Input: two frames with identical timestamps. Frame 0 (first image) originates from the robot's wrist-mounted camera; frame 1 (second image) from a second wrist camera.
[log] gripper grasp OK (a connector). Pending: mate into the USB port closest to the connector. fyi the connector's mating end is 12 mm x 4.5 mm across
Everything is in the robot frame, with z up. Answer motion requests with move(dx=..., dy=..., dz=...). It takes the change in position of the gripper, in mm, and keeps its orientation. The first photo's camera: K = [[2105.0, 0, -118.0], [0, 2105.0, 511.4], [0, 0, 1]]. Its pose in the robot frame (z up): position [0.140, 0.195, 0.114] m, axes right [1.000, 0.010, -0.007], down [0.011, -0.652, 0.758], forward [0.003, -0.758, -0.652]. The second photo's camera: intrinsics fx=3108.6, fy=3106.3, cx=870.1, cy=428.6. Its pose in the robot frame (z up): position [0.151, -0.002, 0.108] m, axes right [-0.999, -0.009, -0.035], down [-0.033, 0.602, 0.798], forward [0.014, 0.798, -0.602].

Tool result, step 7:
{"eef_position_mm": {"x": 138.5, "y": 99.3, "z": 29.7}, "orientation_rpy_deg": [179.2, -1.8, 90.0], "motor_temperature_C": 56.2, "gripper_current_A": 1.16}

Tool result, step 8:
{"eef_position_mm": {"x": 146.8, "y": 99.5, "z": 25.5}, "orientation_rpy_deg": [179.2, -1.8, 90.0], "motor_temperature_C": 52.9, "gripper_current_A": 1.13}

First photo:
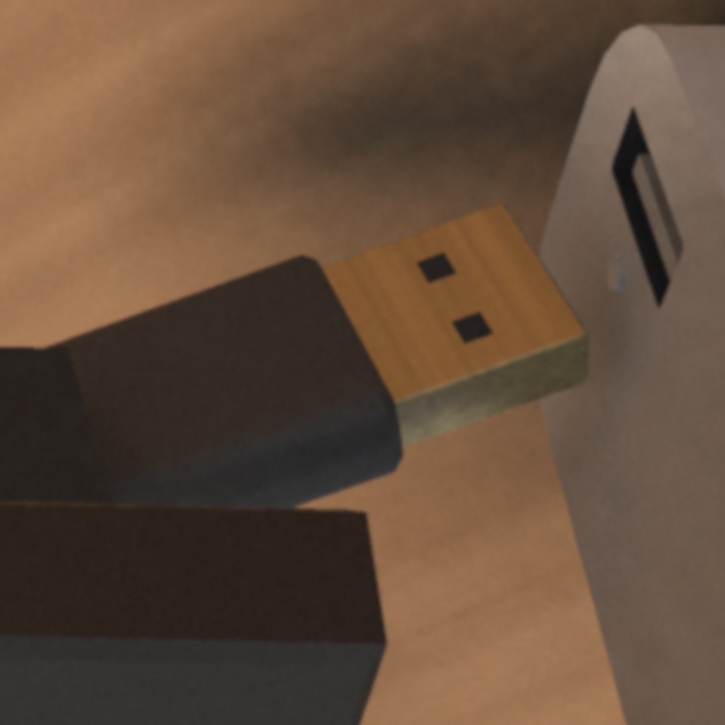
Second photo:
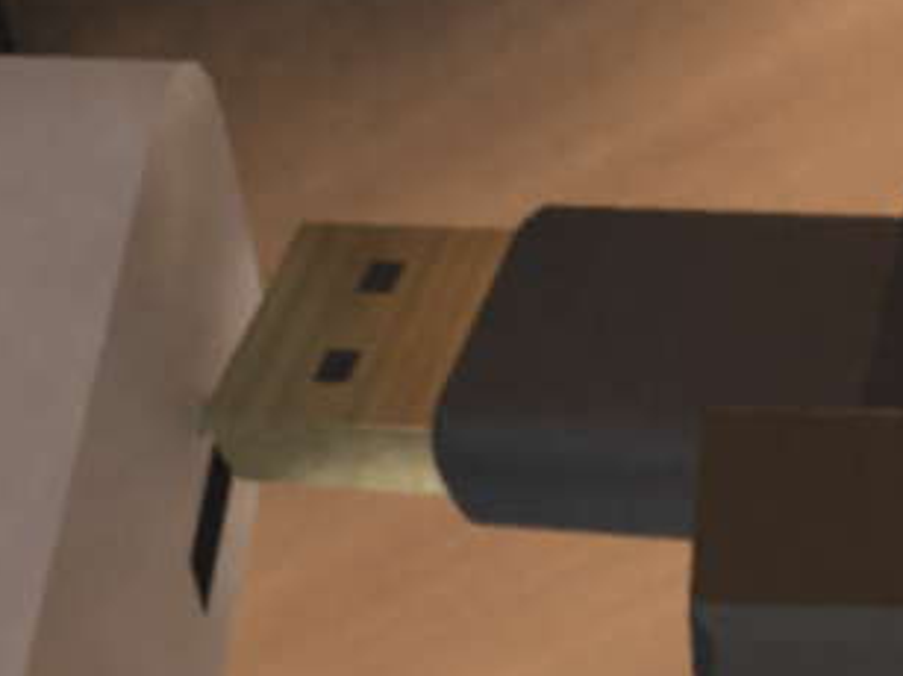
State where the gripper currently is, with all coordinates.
{"x": 146.8, "y": 99.5, "z": 25.5}

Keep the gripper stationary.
move(dx=0.0, dy=0.0, dz=0.0)

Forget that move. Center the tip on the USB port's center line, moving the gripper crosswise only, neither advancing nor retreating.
move(dx=0.0, dy=8.2, dz=1.7)
